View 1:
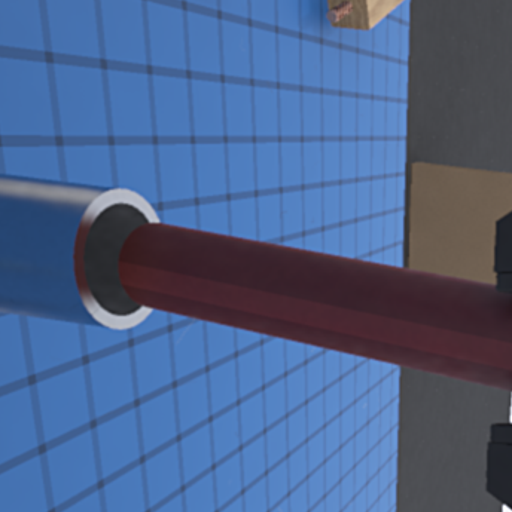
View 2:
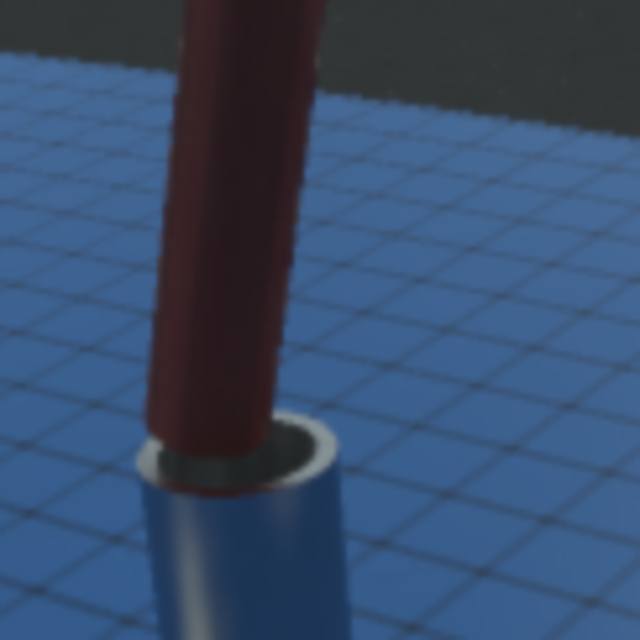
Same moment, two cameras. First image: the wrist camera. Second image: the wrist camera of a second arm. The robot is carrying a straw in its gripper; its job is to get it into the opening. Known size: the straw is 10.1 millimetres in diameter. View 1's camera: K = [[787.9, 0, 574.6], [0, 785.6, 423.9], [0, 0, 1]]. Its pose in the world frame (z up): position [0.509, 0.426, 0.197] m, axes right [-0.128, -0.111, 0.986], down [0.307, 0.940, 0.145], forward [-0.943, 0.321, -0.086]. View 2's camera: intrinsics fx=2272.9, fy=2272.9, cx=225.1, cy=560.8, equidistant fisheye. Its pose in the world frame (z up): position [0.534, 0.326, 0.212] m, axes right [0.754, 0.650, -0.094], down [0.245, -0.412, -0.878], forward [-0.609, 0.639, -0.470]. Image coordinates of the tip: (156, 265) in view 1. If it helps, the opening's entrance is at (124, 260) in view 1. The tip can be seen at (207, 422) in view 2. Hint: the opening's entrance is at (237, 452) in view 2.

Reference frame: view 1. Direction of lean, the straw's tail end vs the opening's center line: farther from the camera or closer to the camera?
closer

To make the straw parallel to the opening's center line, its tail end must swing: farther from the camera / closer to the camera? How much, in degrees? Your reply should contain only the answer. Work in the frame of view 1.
13.9 degrees farther

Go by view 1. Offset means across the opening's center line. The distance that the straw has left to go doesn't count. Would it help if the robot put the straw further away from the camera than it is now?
No

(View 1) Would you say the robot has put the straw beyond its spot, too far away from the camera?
Yes

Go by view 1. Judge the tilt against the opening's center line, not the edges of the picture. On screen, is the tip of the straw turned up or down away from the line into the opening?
up

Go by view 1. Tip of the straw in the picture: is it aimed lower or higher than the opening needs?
higher

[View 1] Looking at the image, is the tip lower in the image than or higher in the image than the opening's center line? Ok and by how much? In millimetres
0.1 mm lower
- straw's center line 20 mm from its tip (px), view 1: (293, 294)
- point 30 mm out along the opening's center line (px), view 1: (379, 295)
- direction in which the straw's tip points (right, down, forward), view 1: [-0.92, -0.22, 0.31]
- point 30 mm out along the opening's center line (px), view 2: (199, 81)
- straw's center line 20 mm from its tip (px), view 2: (232, 199)
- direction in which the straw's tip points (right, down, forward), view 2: [-0.10, 0.79, 0.60]
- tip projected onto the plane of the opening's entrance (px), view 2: (209, 437)
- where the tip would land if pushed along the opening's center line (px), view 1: (145, 264)
